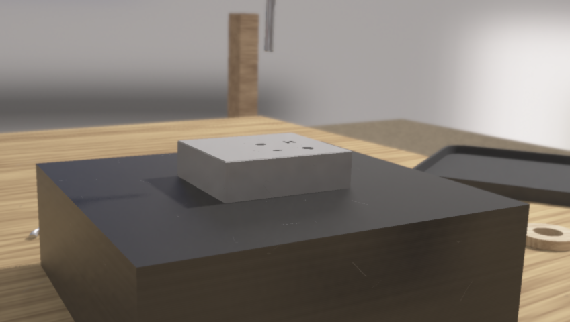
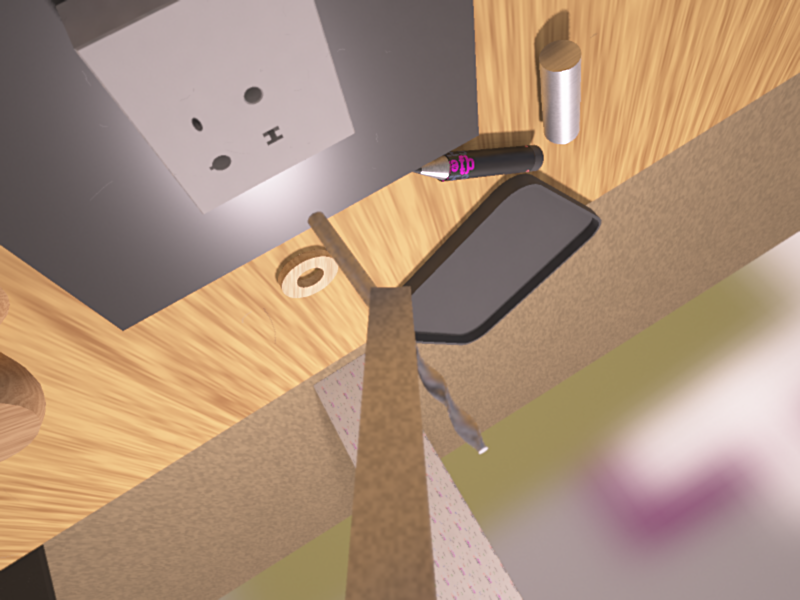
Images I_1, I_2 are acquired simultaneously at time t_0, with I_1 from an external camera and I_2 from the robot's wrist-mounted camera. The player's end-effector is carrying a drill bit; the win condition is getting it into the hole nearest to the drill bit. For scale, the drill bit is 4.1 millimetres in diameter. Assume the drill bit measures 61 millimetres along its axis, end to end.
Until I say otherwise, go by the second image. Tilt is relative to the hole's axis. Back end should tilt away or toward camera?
toward
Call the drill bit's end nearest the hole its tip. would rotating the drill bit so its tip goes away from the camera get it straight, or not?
yes
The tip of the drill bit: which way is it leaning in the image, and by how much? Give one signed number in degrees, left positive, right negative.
3.7°
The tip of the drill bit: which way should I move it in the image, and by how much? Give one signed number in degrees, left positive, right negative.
-3.7°
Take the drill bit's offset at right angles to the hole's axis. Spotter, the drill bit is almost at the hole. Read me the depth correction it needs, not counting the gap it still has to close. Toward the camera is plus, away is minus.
+1.7 mm
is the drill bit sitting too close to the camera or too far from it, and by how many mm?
too far from the camera, 1.7 mm
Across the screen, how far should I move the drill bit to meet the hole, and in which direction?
2.7 mm to the right
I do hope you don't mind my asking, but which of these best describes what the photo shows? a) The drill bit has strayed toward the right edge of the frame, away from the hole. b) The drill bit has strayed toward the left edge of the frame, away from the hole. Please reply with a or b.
b
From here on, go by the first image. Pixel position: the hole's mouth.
(260, 144)
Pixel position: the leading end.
(268, 51)
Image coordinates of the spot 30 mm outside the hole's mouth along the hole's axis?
(261, 75)
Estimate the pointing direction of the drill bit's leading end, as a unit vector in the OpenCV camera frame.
[-0.04, 0.99, 0.12]
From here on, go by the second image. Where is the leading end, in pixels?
(314, 216)
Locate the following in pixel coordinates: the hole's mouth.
(253, 95)
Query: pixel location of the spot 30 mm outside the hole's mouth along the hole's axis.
(303, 175)
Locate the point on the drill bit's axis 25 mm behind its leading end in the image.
(375, 301)
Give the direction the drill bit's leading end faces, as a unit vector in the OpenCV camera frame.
[-0.55, -0.74, 0.38]
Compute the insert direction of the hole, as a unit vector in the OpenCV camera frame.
[-0.48, -0.75, 0.45]
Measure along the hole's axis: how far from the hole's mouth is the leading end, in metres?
0.0402 m
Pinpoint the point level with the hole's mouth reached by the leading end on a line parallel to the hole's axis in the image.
(246, 105)
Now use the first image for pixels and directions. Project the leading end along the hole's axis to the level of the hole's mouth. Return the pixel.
(266, 144)
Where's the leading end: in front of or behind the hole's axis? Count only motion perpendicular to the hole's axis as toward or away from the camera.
in front
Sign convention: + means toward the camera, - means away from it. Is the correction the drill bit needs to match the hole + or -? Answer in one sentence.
The correction is -.
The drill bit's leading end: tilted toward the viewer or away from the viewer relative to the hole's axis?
toward
